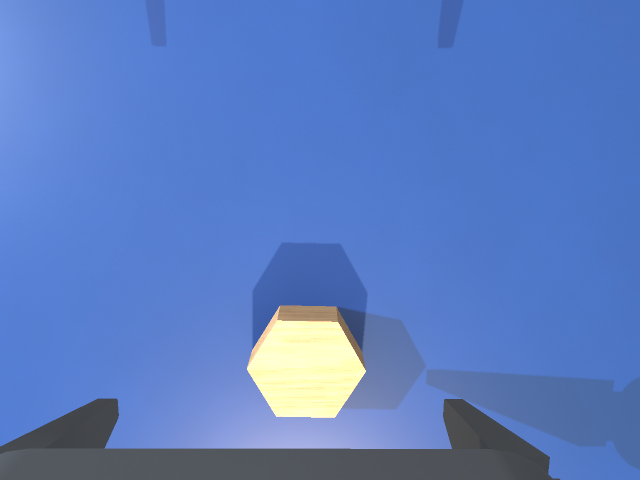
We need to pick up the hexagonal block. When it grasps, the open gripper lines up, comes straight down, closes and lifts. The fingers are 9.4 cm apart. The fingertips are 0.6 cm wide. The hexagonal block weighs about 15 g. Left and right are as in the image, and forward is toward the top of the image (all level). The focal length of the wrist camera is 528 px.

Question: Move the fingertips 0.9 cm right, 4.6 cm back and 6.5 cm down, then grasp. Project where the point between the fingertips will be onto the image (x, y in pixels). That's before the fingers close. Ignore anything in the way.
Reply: (314, 427)

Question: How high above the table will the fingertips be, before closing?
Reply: 0.5 cm

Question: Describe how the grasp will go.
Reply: The fingers miss it, and close on air.

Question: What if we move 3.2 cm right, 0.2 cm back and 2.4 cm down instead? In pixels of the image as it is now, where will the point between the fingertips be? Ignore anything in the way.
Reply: (381, 376)

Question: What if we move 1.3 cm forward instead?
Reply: (280, 366)

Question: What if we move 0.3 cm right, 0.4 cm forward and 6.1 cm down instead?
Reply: (299, 319)
